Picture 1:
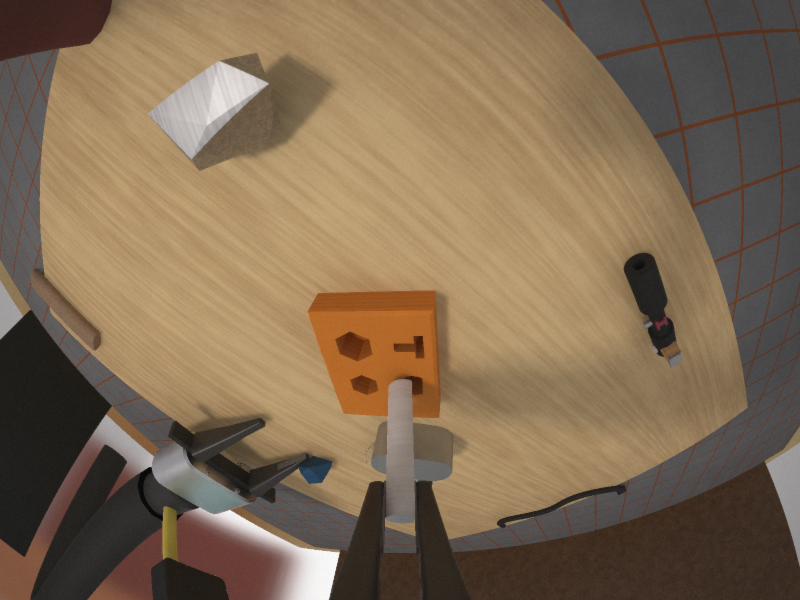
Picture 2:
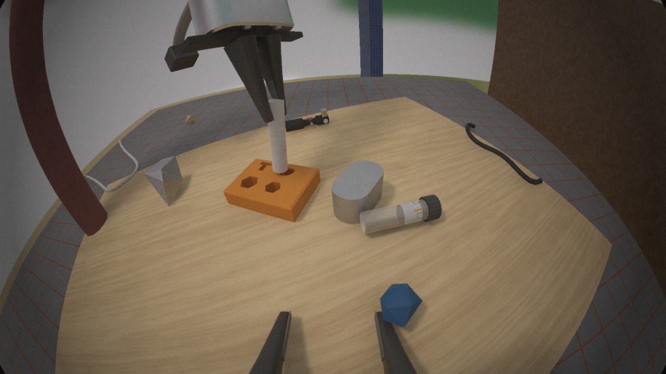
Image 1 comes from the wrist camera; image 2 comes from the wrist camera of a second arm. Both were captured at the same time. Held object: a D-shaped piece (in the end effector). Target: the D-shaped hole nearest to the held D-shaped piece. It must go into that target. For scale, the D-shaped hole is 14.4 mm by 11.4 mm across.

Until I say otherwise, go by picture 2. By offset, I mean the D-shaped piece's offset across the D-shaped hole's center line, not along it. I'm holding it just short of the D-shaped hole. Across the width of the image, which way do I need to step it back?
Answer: To the right.
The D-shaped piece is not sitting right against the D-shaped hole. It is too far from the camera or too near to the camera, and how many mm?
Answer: Too near to the camera, by 1 mm.
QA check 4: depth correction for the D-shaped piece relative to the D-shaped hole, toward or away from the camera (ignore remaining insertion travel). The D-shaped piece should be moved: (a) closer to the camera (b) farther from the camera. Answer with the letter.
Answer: b
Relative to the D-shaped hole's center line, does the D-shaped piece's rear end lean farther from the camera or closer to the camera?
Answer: Farther
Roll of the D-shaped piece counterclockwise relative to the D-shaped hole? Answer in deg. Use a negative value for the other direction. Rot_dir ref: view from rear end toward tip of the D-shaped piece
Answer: -7
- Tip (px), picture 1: (403,388)
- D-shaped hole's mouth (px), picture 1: (413,386)
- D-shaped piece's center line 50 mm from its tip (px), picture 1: (403,485)
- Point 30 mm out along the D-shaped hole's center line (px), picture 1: (406,437)
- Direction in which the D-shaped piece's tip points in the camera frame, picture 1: [0.00, -0.61, 0.79]
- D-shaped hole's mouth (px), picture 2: (286,170)
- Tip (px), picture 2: (280,169)
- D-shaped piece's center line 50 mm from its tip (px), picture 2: (276,117)
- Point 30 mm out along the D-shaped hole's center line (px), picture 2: (280,142)
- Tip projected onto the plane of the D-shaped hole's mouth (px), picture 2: (281,172)
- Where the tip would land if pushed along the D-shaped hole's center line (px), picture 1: (404,382)
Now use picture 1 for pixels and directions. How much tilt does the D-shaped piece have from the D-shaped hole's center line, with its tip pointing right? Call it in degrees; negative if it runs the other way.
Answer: -7
